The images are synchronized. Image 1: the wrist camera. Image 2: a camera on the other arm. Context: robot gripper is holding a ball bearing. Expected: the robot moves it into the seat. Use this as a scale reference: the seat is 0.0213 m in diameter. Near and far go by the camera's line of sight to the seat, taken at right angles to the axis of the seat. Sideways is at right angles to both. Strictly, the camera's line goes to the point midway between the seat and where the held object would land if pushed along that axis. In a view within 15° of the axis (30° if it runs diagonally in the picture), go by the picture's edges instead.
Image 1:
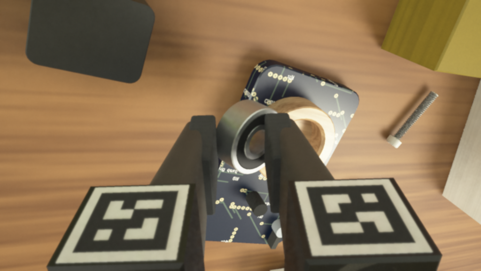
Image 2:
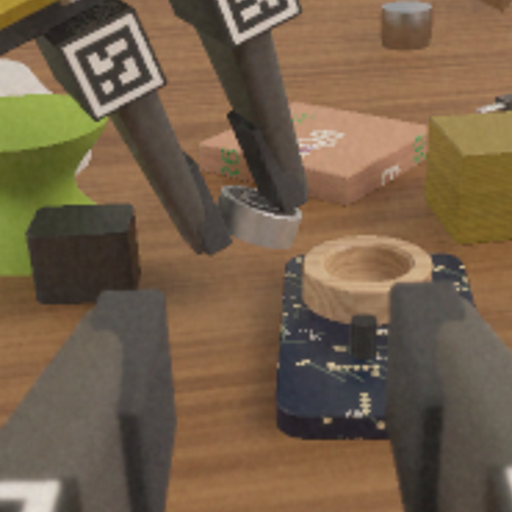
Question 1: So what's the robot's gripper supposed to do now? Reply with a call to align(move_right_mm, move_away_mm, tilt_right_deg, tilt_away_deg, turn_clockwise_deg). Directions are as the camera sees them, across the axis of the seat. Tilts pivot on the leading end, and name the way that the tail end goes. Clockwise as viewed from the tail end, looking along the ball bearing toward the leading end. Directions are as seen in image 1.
align(10.8, 26.3, -17, -13, 0)

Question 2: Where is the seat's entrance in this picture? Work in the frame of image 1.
(297, 147)

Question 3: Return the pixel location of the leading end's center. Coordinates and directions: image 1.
(240, 132)

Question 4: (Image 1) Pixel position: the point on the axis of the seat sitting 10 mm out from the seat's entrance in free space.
(311, 162)

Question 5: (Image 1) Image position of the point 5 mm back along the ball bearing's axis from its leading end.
(251, 138)

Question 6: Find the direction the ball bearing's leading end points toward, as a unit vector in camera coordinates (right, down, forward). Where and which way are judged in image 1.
[-0.67, -0.38, 0.64]

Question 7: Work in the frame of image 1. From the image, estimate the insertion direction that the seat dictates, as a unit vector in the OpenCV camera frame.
[-0.35, -0.47, 0.81]

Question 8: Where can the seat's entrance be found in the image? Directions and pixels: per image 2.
(367, 261)

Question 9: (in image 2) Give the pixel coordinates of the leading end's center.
(252, 231)

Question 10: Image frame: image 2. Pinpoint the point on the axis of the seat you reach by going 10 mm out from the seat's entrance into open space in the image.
(367, 223)

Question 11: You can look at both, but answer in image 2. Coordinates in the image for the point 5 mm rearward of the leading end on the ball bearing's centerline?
(258, 212)

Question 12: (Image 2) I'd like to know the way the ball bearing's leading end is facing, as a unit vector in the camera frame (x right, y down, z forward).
[-0.32, 0.88, 0.36]

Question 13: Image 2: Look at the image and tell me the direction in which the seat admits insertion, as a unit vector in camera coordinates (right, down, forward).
[0.03, 0.86, 0.50]

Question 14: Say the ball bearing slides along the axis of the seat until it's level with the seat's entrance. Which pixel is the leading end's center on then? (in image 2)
(253, 256)

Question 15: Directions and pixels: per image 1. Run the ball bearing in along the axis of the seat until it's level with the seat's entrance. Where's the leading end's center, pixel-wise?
(233, 122)

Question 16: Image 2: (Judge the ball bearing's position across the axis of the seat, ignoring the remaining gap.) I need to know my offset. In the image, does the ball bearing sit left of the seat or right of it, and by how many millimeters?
Left of it, 28.2 mm

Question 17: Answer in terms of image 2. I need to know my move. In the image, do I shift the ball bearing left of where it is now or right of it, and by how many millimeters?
Right of it, 28.2 mm
